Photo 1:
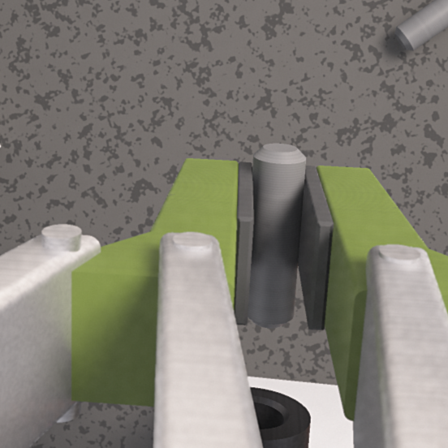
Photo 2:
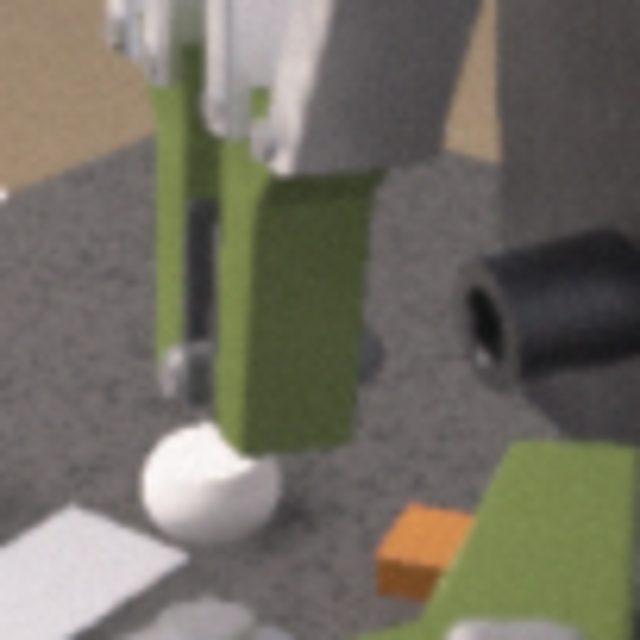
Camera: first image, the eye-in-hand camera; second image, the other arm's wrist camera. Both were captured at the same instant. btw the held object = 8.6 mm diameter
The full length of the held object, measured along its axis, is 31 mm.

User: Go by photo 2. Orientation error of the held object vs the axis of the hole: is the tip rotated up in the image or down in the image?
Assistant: down

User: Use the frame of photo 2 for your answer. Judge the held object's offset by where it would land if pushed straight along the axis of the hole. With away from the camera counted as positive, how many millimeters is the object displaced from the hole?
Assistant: 2 mm

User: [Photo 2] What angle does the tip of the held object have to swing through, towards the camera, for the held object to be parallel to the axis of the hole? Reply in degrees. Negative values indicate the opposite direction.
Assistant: 5

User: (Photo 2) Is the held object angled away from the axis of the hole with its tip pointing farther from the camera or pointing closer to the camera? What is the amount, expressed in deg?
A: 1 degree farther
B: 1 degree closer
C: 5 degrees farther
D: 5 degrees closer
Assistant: C

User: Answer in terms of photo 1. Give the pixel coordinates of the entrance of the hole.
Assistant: (251,411)

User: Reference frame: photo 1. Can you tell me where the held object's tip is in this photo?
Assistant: (268,320)

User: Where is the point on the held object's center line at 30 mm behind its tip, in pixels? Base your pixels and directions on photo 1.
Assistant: (279,153)

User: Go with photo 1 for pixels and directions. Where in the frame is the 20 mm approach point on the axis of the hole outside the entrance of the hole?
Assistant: (260,300)

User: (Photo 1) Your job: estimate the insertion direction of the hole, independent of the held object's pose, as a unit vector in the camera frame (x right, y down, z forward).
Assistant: [-0.06, 0.99, 0.10]

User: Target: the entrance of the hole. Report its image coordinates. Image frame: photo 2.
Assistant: (484,327)

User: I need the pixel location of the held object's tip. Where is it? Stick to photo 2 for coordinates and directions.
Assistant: (376,352)

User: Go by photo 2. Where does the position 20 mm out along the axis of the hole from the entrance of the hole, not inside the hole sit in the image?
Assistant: (358,360)

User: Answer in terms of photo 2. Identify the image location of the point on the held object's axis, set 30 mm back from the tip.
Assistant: (173,377)

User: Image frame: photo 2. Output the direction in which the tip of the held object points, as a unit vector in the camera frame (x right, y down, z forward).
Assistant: [0.86, -0.12, 0.49]

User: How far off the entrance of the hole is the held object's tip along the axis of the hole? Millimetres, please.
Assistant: 16 mm

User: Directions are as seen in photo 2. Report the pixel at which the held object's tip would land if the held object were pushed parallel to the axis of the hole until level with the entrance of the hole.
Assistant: (479,325)

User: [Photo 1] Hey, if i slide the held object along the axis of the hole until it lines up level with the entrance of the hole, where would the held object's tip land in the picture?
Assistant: (261,411)

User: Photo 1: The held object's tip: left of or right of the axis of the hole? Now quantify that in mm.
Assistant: right, 2 mm

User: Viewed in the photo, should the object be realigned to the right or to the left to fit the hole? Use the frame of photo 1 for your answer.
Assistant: Left
